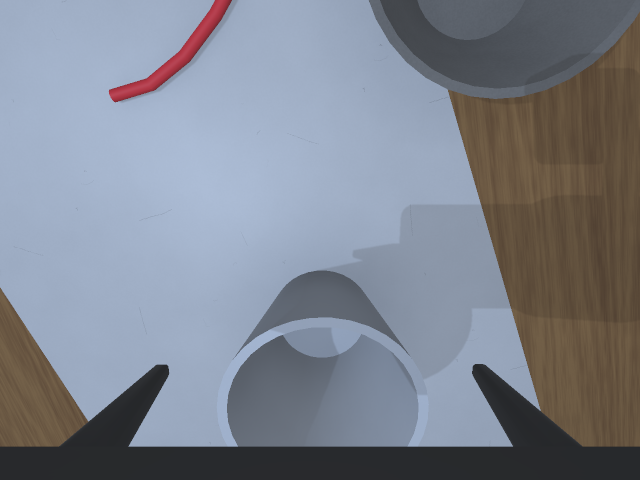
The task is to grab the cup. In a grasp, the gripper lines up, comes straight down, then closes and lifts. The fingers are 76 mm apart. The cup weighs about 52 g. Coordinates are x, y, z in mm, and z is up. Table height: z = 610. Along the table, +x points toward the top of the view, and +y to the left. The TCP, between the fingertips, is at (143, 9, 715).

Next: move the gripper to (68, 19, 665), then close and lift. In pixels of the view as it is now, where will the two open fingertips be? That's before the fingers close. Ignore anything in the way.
(208, 455) and (387, 455)

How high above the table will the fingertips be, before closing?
55 mm

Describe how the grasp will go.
A finger catches its edge, and pushes it aside.

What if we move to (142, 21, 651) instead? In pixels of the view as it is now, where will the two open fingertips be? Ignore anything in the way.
(198, 280) and (385, 279)

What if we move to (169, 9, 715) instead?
(157, 273) and (483, 273)

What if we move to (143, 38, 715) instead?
(51, 369) and (354, 369)

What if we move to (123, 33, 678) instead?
(146, 357) and (361, 357)
